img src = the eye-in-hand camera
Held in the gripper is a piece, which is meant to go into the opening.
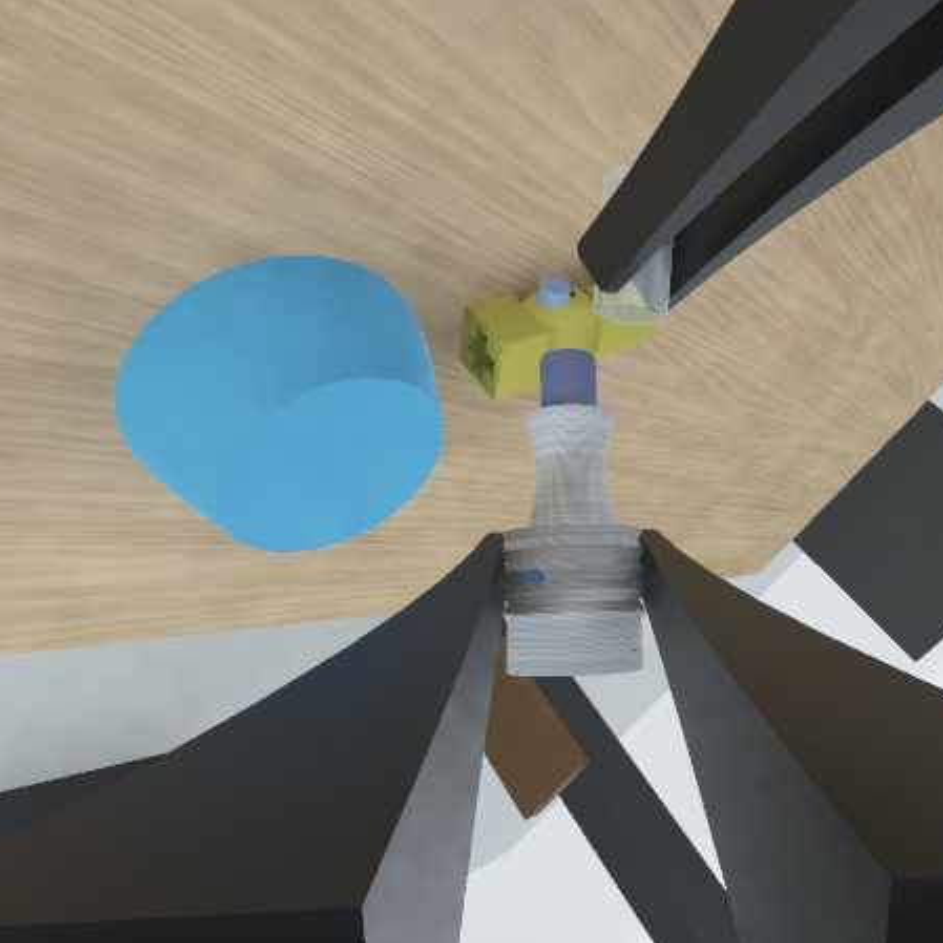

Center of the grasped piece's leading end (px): (567, 358)
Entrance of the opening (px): (630, 314)
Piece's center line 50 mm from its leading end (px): (573, 569)
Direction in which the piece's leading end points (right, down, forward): [-0.03, -0.98, 0.20]
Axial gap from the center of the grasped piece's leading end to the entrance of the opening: 11 mm
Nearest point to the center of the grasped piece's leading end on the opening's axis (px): (626, 359)
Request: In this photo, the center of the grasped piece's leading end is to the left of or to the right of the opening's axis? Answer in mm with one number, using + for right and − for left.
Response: -14
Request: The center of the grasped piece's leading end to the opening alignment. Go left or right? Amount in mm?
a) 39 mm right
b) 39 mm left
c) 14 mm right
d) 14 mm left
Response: c
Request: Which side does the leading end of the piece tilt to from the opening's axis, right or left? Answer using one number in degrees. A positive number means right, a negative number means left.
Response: -6
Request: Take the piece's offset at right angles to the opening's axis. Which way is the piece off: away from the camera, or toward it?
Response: away
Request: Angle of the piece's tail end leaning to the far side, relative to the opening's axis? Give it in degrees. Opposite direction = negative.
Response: -8
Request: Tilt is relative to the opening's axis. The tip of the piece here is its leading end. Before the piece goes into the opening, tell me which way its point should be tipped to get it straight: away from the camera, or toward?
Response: Toward
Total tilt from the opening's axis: 10°
